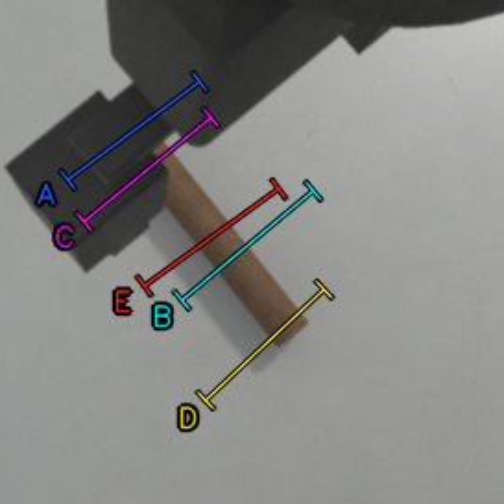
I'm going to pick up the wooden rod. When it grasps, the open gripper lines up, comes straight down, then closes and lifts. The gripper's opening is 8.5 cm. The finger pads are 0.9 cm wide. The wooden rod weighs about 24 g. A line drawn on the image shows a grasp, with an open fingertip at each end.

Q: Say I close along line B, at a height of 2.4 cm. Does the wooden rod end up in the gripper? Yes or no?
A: No
